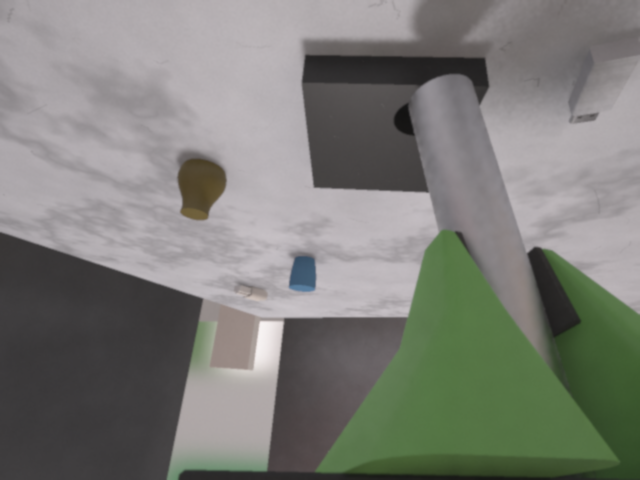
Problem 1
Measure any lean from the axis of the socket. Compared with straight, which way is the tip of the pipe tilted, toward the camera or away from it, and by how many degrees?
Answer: Toward the camera, 7°

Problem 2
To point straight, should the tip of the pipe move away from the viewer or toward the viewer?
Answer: away

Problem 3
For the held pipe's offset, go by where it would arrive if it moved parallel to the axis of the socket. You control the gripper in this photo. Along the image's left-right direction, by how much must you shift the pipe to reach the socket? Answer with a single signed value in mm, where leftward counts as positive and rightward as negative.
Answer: +6 mm

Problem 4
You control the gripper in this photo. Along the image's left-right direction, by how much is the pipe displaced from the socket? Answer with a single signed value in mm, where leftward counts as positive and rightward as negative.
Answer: -6 mm

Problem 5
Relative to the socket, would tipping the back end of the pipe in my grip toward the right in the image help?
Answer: No

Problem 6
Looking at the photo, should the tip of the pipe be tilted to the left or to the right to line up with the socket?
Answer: To the right.

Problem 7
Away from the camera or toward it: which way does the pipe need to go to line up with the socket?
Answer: away
